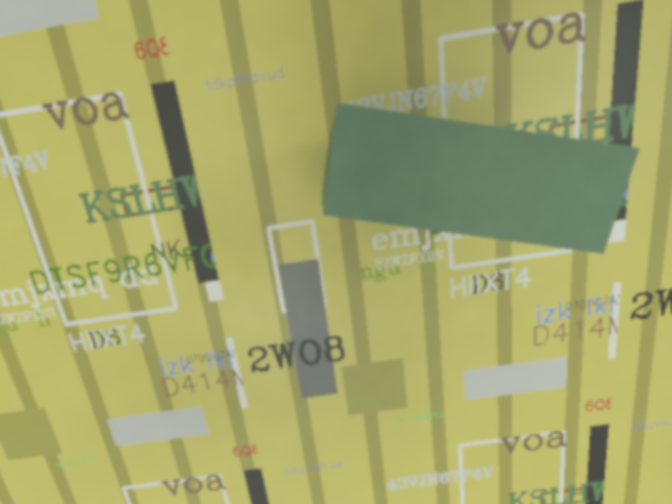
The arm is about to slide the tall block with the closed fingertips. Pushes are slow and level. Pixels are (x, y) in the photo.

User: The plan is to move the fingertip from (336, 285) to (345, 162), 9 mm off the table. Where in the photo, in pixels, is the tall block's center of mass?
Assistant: (429, 179)

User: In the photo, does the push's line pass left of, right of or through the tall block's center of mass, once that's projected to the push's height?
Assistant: Left of it

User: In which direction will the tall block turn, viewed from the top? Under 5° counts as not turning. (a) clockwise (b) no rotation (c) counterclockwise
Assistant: a
